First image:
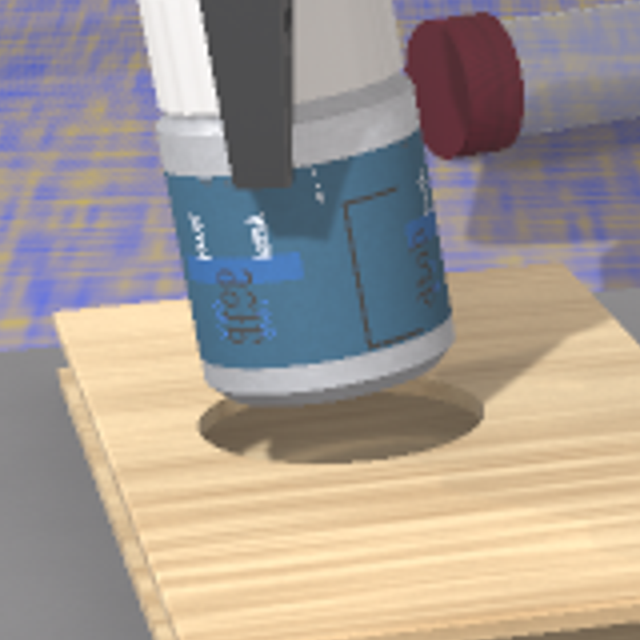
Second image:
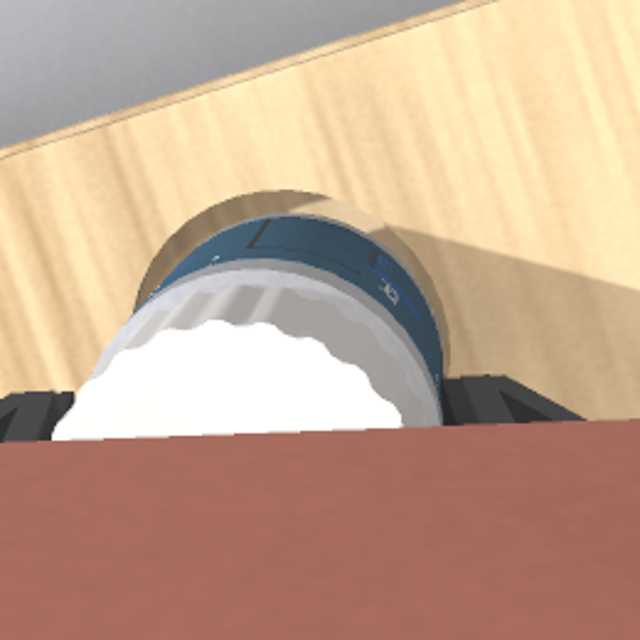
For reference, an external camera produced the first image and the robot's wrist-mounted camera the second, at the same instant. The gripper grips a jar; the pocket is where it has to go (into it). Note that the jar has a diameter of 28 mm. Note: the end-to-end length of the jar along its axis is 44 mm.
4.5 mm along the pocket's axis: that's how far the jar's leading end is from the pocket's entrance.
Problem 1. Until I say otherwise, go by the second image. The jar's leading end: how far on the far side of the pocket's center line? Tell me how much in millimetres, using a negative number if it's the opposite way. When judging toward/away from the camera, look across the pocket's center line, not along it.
-1.3

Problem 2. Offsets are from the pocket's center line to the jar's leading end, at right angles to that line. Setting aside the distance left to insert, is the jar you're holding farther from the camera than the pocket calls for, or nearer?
Nearer

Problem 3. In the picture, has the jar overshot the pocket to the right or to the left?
It has overshot to the right.

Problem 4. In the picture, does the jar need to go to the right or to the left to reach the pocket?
It needs to go to the left.

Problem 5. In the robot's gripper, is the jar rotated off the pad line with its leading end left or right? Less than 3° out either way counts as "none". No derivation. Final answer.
Right

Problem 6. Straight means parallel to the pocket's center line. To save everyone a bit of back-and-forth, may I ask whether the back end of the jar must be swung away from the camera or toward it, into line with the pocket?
Away

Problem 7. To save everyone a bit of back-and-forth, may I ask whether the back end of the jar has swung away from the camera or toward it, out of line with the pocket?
Toward

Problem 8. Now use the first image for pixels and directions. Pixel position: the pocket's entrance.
[341, 417]

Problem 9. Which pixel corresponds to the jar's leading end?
[333, 374]

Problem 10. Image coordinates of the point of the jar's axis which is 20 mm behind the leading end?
[301, 197]

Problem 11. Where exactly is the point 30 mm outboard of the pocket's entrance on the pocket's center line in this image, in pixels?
[325, 150]

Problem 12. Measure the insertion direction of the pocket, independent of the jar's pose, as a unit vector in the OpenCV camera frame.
[0.03, 0.93, 0.38]

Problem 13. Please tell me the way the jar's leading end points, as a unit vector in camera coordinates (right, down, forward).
[0.15, 0.93, 0.32]

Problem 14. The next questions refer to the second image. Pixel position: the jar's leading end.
[295, 356]

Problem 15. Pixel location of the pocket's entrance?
[288, 347]

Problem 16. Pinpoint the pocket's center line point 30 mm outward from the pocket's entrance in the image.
[235, 484]

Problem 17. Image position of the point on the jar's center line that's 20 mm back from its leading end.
[272, 416]

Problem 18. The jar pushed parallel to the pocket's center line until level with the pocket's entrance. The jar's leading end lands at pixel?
[301, 339]

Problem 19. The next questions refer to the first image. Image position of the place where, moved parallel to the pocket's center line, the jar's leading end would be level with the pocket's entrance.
[335, 413]
